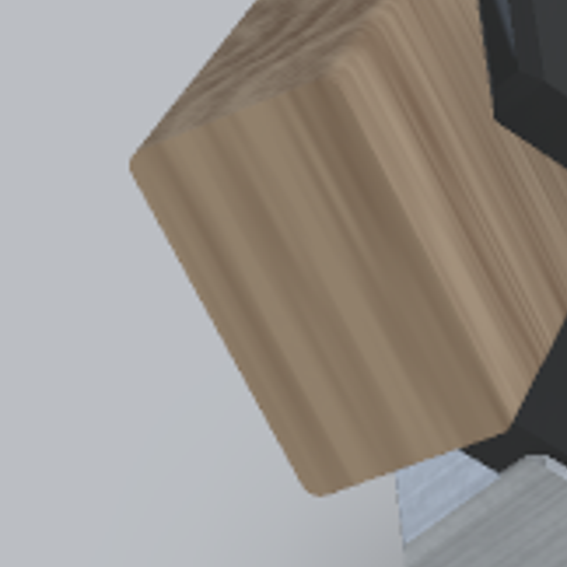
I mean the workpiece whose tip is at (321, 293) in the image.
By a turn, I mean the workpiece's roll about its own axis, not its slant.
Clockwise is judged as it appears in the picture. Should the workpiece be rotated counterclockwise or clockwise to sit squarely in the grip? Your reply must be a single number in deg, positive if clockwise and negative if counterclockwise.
-15
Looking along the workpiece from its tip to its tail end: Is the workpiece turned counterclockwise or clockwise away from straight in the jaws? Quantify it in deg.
Clockwise, 15°
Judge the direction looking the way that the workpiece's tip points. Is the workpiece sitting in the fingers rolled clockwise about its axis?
No
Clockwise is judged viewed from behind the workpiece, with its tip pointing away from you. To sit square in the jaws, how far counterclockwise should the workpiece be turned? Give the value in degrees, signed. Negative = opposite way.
-15
